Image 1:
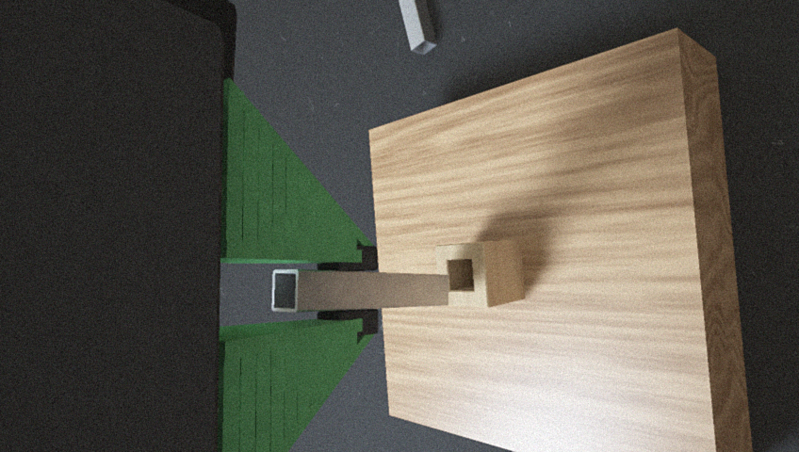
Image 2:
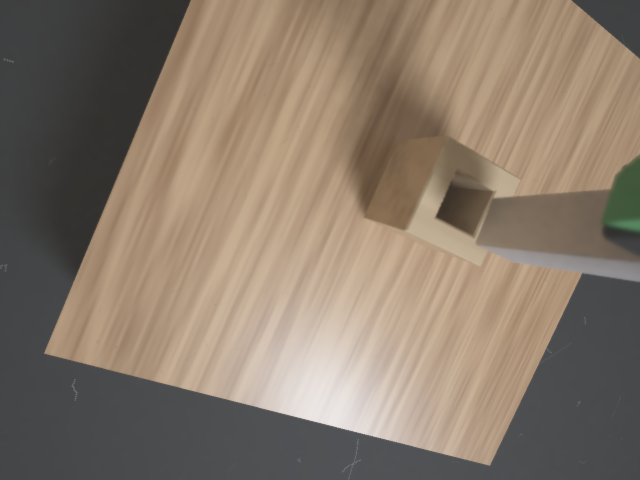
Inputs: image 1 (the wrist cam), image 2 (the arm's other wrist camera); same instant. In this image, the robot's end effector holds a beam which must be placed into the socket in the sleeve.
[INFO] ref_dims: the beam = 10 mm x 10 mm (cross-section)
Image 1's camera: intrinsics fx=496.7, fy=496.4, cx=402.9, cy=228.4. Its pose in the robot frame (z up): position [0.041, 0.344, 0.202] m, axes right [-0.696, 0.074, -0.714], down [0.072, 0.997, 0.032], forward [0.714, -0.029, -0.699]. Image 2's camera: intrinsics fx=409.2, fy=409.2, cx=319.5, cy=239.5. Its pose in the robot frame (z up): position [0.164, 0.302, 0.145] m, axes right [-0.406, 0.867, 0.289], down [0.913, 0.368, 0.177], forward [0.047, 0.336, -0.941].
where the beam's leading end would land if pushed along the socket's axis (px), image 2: (473, 223)
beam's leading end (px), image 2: (504, 230)
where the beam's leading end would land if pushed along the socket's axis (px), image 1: (454, 286)
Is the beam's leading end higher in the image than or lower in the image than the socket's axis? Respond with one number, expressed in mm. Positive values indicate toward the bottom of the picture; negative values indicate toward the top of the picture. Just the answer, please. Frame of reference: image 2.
3.8
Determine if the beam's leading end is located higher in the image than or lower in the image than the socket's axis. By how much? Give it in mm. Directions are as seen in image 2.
lower, 3.8 mm
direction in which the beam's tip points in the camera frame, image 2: [-0.22, -0.05, 0.97]
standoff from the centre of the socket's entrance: 9.3 mm
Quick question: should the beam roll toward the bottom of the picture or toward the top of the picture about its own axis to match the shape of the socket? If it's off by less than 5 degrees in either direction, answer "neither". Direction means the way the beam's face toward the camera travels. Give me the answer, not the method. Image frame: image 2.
neither
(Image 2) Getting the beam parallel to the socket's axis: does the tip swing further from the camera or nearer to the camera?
nearer
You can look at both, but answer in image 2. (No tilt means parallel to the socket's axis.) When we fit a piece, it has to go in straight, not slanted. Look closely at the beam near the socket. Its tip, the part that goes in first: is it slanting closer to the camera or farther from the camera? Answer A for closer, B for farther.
B
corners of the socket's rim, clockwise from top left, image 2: (457, 170), (494, 191), (473, 236), (436, 217)
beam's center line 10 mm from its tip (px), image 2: (543, 232)
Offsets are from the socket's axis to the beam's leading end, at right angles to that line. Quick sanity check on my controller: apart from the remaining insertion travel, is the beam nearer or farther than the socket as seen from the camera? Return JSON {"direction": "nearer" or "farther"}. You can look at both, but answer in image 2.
{"direction": "farther"}
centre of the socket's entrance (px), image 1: (460, 275)
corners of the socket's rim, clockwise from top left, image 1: (446, 259), (471, 258), (473, 291), (449, 290)
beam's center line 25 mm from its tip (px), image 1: (384, 290)
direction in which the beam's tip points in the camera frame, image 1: [0.65, 0.09, 0.75]
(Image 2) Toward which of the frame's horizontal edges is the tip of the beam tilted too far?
Toward the bottom edge
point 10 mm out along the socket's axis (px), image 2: (498, 209)
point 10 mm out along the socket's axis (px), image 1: (440, 278)
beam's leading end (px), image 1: (436, 289)
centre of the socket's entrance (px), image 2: (466, 204)
